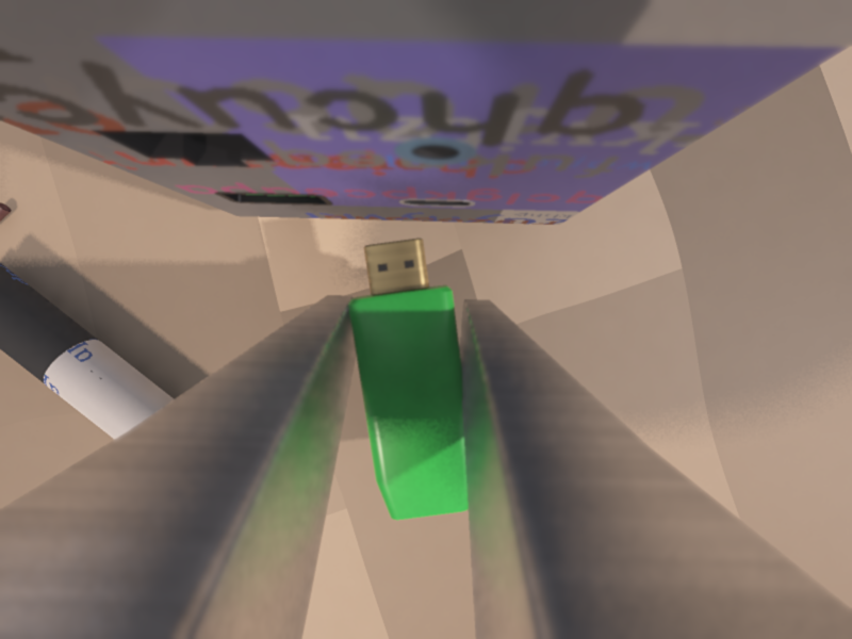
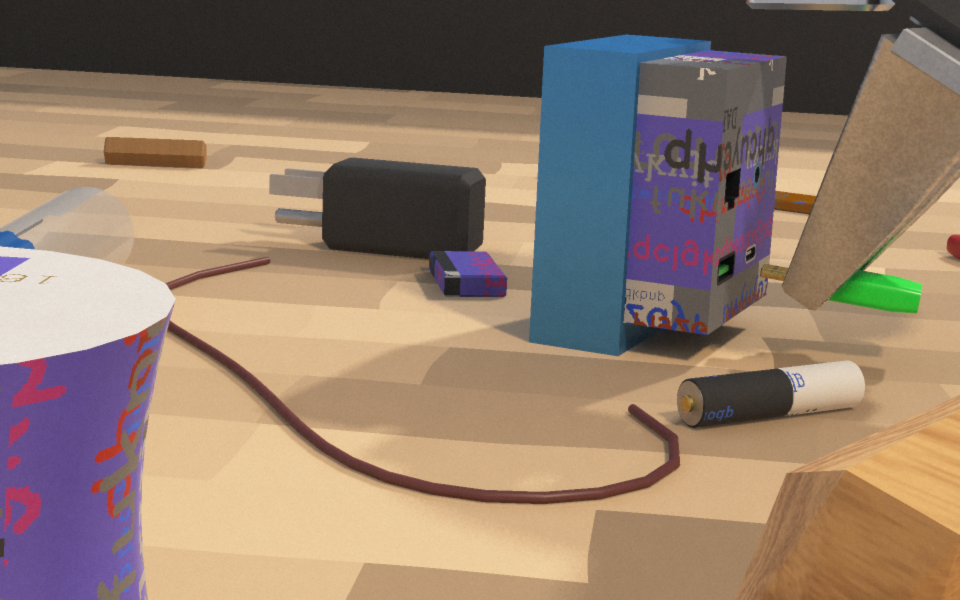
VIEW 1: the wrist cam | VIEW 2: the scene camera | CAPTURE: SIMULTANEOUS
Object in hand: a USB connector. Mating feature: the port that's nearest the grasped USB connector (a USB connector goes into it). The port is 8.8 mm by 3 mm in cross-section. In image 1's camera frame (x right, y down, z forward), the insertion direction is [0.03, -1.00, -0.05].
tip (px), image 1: (393, 241)
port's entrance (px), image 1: (437, 202)
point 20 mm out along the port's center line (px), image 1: (432, 354)
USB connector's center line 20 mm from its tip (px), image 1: (412, 381)
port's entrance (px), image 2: (750, 253)
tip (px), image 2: (762, 270)
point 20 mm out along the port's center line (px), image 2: (827, 263)
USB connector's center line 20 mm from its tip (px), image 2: (841, 284)
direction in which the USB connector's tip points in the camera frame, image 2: [-0.96, -0.18, 0.23]
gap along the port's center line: 4.9 mm
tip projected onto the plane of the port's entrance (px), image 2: (743, 267)
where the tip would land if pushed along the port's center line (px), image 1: (394, 205)
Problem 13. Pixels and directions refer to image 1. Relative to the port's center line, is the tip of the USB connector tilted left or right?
left
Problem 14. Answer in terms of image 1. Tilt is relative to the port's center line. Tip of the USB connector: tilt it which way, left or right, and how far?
9.5° to the right
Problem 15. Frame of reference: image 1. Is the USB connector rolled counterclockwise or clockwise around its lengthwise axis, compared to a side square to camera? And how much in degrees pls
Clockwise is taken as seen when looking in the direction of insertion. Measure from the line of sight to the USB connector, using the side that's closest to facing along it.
3.3° counterclockwise
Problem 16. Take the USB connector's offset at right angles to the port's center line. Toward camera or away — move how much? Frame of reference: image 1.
3.0 mm toward the camera.
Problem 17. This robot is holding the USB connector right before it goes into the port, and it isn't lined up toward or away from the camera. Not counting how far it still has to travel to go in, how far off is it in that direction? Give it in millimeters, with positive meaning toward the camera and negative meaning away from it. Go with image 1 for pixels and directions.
-3.0 mm
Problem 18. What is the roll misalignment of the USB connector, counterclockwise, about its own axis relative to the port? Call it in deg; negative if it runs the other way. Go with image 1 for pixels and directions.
-2.0
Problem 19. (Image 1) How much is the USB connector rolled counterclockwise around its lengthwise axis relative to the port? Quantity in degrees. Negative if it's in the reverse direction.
-2.0
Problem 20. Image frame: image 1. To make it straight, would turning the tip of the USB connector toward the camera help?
No
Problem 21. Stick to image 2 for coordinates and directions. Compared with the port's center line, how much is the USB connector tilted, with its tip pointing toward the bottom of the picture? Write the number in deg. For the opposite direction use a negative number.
-2.9
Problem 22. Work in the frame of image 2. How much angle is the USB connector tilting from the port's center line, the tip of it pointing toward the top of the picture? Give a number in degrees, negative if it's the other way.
+2.9
